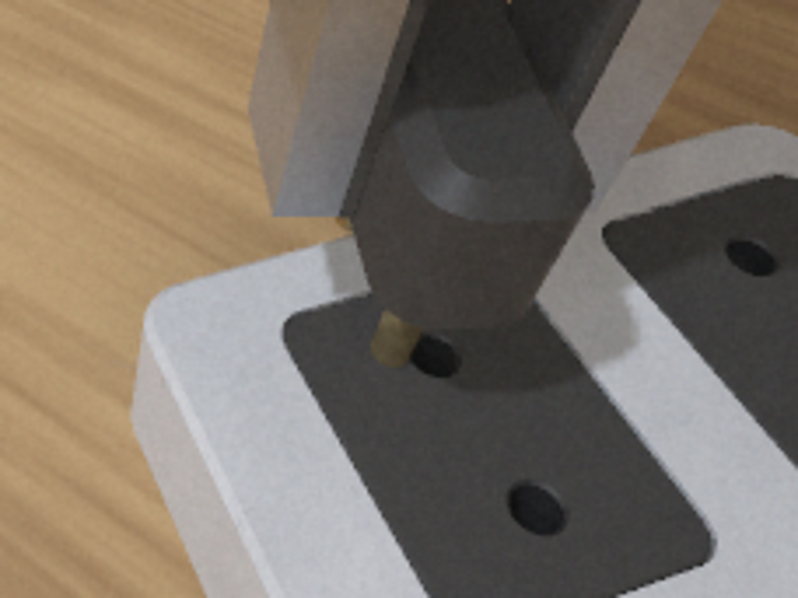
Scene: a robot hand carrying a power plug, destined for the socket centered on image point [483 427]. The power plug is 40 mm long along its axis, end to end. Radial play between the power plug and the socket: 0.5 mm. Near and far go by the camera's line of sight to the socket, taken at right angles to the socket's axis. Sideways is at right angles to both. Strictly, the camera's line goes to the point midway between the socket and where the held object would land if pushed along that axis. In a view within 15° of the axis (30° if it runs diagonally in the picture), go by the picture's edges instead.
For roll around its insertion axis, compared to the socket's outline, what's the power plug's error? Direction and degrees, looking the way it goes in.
Clockwise 17°
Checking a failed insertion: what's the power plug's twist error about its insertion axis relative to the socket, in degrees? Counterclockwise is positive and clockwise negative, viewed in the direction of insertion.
-17°
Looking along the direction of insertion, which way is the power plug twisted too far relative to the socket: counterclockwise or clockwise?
clockwise
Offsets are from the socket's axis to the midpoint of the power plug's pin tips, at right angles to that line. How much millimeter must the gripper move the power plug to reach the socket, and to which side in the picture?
17.3 mm to the right
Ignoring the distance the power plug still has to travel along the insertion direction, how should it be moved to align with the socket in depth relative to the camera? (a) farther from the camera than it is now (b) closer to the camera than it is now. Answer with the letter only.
b
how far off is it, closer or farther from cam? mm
farther, 10.9 mm
